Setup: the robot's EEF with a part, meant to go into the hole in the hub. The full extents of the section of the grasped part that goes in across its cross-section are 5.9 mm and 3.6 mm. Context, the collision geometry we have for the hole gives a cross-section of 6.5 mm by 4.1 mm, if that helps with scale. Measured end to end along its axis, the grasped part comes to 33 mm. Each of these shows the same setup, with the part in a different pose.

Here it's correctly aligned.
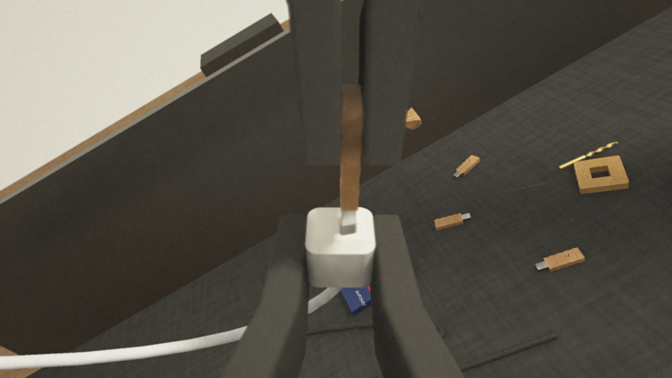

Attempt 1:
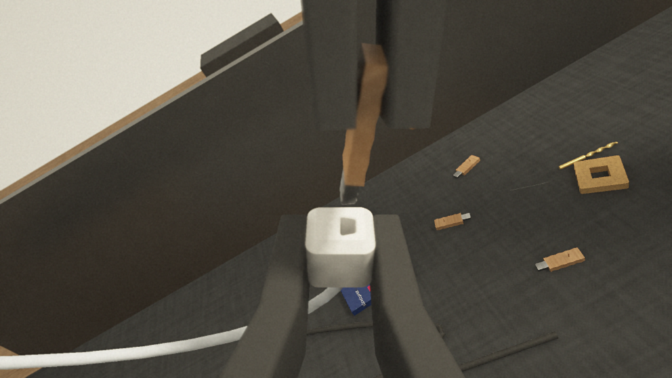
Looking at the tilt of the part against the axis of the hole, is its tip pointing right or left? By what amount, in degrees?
7° left
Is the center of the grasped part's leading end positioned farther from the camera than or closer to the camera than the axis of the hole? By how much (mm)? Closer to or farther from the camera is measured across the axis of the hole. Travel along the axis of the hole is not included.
2 mm closer
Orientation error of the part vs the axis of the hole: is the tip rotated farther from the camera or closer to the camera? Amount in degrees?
3° closer
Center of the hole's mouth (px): (348, 225)
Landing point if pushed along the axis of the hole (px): (347, 232)

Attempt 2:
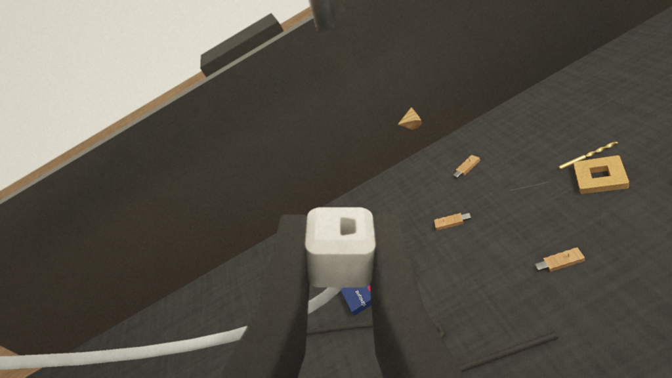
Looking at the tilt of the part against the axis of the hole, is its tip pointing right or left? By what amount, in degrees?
15° right
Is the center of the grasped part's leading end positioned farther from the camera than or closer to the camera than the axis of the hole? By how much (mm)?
1 mm closer
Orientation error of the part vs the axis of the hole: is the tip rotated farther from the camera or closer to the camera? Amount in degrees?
1° farther
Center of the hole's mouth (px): (348, 225)
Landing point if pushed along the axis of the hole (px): (334, 228)

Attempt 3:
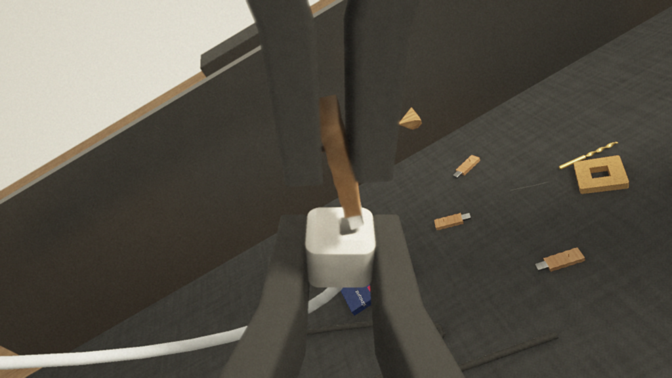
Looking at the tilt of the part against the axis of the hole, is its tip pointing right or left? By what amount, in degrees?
11° right
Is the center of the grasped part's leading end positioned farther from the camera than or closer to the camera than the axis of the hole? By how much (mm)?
0 mm
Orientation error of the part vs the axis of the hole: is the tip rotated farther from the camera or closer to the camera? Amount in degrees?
5° farther
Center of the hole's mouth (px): (348, 225)
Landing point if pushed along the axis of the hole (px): (356, 225)

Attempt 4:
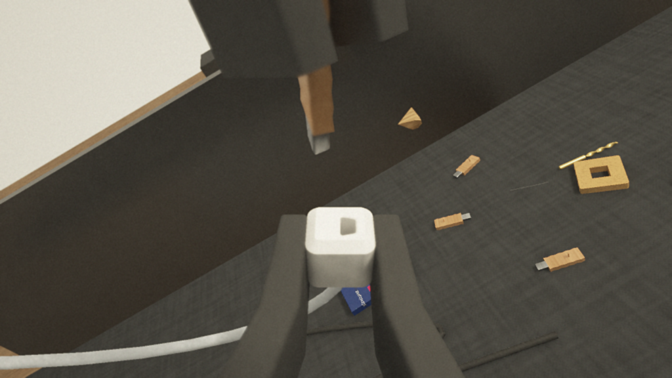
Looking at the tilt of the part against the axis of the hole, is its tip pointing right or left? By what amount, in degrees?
2° right
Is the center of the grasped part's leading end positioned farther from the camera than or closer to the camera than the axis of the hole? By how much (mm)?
2 mm closer
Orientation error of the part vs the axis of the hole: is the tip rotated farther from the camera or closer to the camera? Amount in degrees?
10° farther
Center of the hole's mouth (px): (348, 225)
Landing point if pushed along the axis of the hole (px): (322, 231)

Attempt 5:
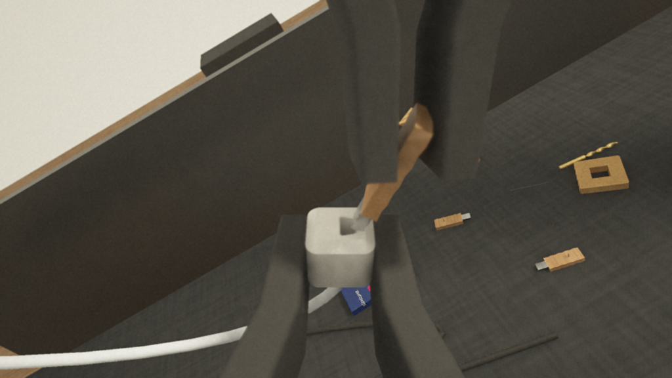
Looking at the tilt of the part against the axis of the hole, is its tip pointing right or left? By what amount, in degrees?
21° left
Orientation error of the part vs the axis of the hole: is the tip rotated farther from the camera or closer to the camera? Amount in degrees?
0°
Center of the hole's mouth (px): (348, 225)
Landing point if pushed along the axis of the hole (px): (358, 225)
